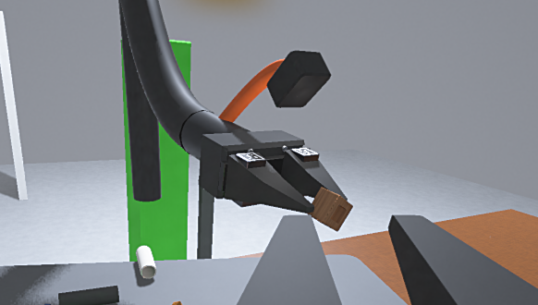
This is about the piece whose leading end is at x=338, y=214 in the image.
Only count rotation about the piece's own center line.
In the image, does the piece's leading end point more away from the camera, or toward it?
Toward
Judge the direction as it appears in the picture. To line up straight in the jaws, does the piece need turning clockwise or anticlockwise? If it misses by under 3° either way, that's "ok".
Anticlockwise
